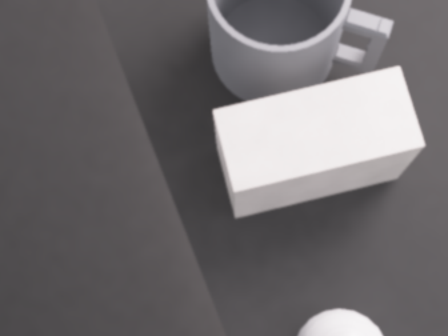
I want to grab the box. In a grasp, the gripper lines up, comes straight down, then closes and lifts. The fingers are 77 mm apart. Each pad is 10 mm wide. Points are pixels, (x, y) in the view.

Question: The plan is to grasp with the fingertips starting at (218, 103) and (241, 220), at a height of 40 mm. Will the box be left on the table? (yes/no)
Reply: no
